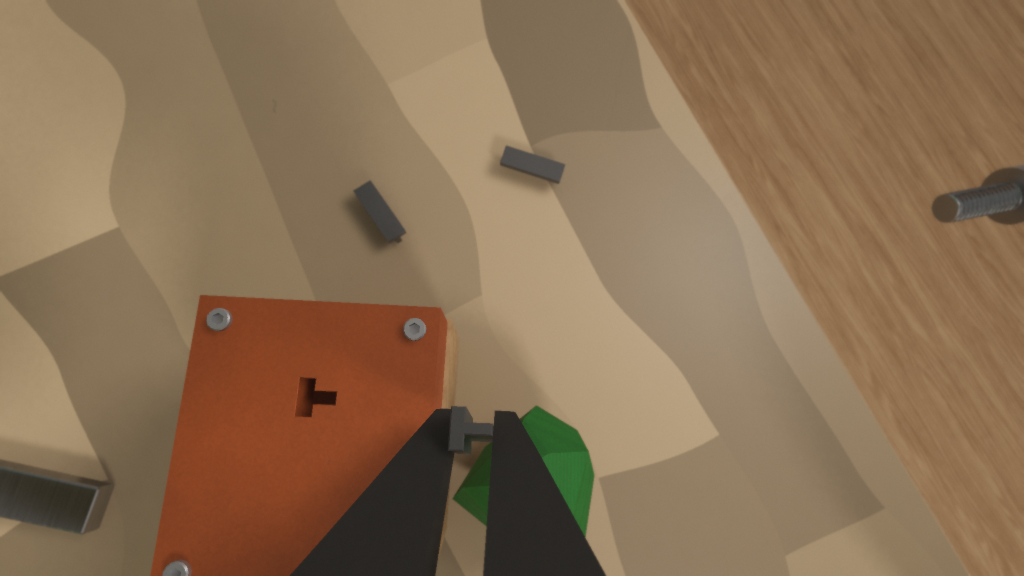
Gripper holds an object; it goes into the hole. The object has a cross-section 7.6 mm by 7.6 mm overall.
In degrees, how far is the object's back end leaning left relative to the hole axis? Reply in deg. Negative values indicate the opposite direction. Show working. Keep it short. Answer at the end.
Tip at x=476, y=436
20 mm back along its center line: x=472, y=430
If it were straight, that would be at x=475, y=444
The difference has a component of 3.9 px left
At about 5.48 px/mm, that's 3.9 / 5.48 = 0.7 mm
Its back end leans asin(0.7 / 20) = 2° that way, so its tip points right
=> +2
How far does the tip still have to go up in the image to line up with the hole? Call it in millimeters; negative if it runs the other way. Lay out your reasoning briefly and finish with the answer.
Tip at x=476, y=436, hole at x=316, y=397
Gap along the axis ≈ 0.7 mm
Pushed straight in, it lands at x=477, y=436
Its miss has a component of 39.0 px down in the image
Scale that way ≈ 4.66 px/mm
Offset = 39.0 / 4.66 = 8.4 mm
=> +8.4
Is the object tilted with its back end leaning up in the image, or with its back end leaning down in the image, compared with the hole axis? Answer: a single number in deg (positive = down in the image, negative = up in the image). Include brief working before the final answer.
Tip at x=476, y=436
20 mm back along its center line: x=472, y=430
If it were straight, that would be at x=475, y=444
The difference has a component of 14.2 px up in the image
At about 5.69 px/mm, that's 14.2 / 5.69 = 2.5 mm
Its back end leans asin(2.5 / 20) = 7° that way, so its tip points down in the image
=> -7
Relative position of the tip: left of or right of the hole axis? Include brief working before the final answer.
Tip at x=476, y=436, hole at x=316, y=397
Gap along the axis ≈ 0.7 mm
Pushed straight in, it lands at x=477, y=436
Its miss has a component of 162.4 px right
Scale that way ≈ 4.57 px/mm
Offset = 162.4 / 4.57 = 35.5 mm
=> Right
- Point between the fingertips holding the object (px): x=476, y=421
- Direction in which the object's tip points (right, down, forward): [-0.02, 0.33, 0.94]
